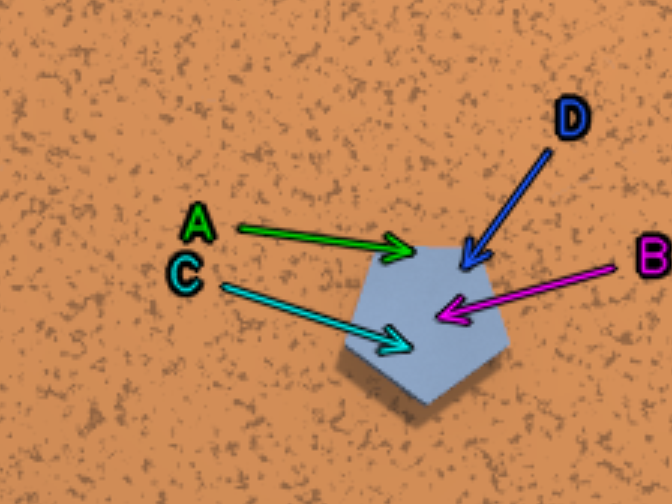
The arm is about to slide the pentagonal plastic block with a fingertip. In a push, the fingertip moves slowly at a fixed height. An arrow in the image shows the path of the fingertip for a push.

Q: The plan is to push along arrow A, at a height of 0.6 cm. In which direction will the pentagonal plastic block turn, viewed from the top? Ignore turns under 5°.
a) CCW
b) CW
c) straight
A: b

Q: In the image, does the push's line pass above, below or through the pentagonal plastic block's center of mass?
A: Above it

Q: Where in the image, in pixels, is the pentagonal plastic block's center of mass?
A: [426, 319]

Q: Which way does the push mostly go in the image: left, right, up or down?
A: right
